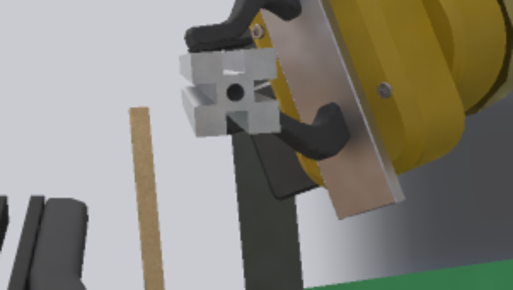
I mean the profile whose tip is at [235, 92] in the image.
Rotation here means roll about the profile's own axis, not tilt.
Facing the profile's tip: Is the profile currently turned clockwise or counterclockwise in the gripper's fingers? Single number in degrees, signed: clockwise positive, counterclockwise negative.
16
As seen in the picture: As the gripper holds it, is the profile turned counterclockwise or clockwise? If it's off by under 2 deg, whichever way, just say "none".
Clockwise
